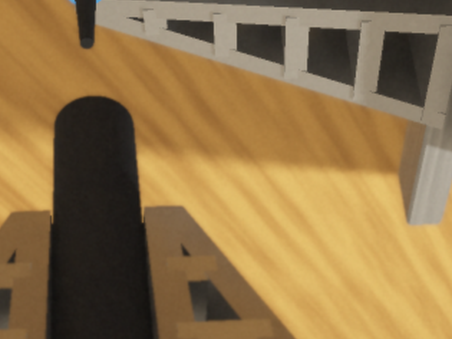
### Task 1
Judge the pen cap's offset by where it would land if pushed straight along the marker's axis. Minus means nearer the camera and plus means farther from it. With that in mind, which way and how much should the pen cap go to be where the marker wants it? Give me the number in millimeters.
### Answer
+1 mm

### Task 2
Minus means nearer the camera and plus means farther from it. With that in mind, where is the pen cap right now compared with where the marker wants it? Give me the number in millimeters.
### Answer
-1 mm

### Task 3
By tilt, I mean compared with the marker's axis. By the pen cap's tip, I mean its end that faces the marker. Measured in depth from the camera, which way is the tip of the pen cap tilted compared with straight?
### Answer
Away from the camera
